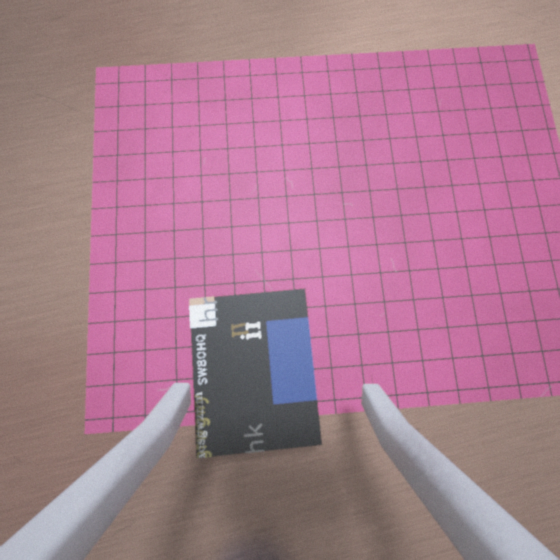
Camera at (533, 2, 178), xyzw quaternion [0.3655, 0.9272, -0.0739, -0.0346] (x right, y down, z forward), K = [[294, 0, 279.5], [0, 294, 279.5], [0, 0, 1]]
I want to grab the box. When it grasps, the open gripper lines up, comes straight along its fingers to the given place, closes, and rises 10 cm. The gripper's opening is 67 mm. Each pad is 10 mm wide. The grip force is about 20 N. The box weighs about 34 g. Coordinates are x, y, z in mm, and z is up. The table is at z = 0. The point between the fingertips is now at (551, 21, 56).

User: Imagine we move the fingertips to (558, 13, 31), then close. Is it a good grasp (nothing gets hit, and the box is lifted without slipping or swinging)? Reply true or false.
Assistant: true

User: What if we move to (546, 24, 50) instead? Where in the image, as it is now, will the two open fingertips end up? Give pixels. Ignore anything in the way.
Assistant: (209, 388) and (371, 389)

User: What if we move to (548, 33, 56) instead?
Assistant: (216, 413) and (388, 414)
